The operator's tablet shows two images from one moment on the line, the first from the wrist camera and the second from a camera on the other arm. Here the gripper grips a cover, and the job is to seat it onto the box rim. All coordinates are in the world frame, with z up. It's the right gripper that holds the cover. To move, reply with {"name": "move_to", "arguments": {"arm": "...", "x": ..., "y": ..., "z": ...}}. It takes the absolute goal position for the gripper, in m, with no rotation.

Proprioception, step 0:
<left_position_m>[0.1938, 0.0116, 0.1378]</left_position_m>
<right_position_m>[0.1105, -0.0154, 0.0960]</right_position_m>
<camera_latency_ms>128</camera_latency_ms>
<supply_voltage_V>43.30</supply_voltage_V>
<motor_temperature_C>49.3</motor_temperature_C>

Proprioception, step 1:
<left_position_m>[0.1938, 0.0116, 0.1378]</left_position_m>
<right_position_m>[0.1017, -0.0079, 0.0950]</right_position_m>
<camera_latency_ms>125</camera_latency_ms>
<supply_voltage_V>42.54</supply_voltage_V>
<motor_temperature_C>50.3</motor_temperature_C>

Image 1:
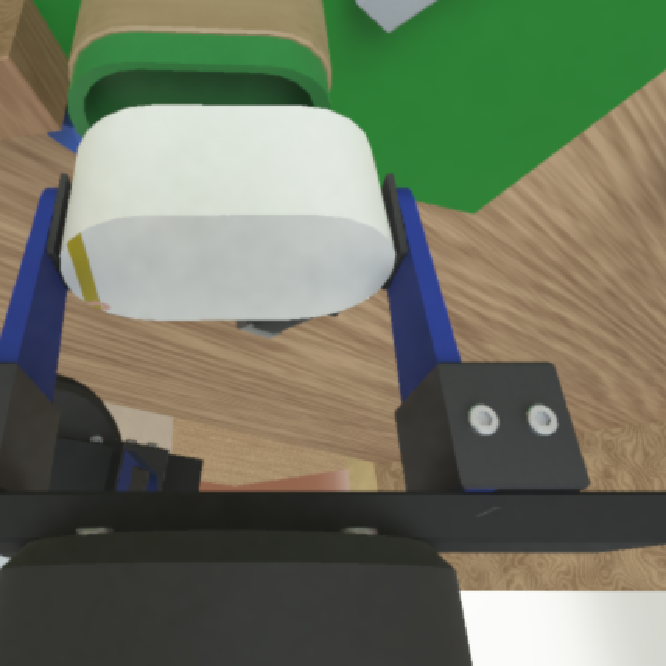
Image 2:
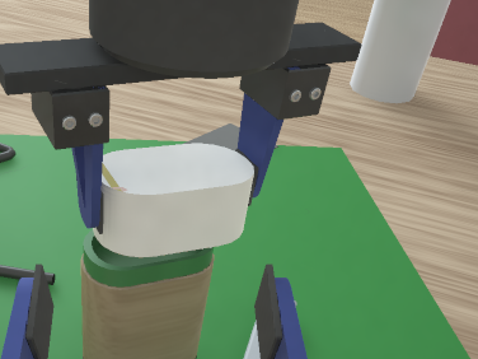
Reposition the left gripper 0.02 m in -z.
{"name": "move_to", "arguments": {"arm": "left", "x": 0.1938, "y": 0.0116, "z": 0.1178}}
